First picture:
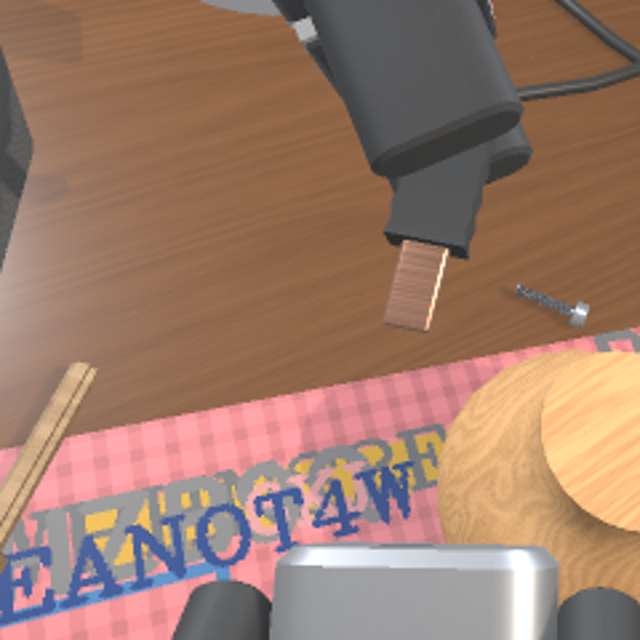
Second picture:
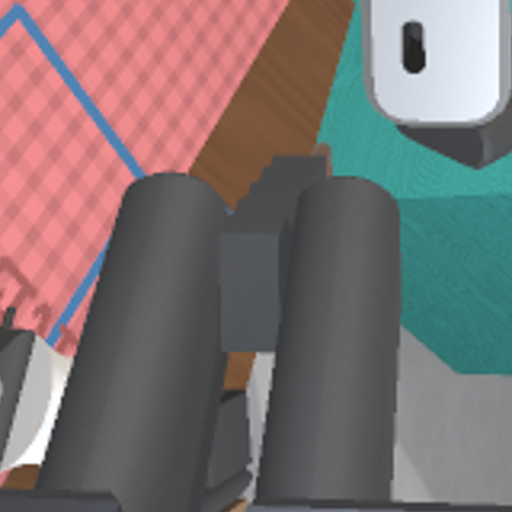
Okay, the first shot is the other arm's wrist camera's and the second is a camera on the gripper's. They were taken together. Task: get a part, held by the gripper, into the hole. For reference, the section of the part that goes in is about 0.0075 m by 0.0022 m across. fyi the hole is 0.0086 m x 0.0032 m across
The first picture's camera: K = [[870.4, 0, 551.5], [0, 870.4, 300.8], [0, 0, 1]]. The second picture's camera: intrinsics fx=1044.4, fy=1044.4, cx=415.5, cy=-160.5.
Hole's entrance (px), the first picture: (409, 544)
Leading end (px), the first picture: (405, 327)
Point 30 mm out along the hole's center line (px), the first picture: (422, 317)
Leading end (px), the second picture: (324, 170)
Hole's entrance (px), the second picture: (413, 47)
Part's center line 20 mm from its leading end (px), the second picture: (286, 232)
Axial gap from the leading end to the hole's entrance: 30.4 mm
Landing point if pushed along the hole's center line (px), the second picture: (356, 70)
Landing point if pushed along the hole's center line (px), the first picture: (393, 541)
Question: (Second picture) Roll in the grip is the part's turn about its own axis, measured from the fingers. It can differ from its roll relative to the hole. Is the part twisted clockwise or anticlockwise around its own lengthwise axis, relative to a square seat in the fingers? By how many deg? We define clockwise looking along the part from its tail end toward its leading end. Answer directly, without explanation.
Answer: Anticlockwise, 2 deg
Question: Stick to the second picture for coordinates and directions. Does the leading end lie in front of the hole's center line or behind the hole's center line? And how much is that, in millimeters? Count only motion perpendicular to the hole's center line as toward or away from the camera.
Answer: Behind, 6.3 mm
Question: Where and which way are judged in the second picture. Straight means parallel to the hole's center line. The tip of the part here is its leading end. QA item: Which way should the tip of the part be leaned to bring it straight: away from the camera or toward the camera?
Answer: The tip should be leaned 10° toward the camera.
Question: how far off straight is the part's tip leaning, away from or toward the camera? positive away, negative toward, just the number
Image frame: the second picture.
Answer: +10°
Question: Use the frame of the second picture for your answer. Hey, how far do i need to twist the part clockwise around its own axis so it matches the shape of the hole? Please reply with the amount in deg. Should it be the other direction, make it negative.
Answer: 0
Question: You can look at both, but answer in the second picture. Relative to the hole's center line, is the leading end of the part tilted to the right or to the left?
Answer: Right
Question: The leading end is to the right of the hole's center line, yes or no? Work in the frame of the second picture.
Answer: No
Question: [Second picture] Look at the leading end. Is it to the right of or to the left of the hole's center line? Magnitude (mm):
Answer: Left, 7.6 mm
